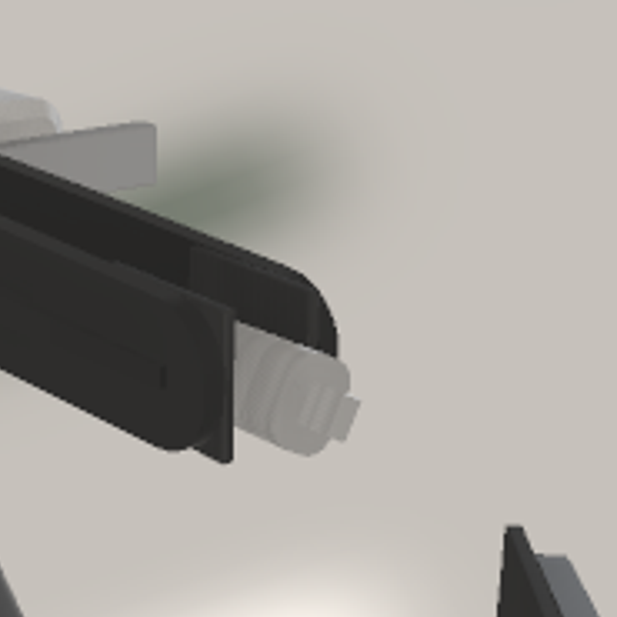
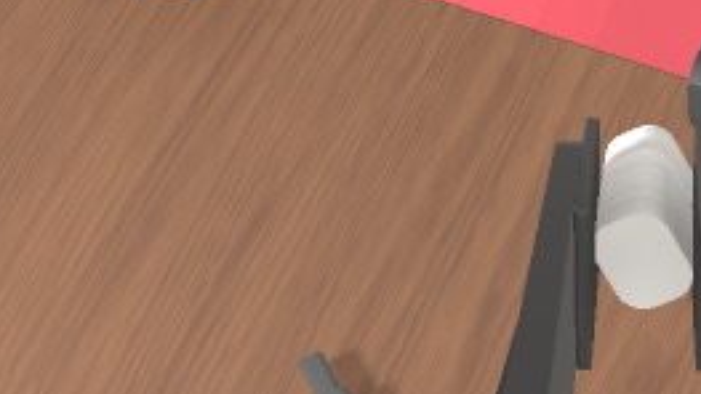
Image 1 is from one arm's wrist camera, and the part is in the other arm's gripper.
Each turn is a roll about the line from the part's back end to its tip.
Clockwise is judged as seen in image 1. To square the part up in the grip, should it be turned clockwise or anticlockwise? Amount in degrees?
28° anticlockwise

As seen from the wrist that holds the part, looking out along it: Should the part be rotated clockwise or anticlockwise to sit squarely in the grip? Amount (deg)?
28° clockwise
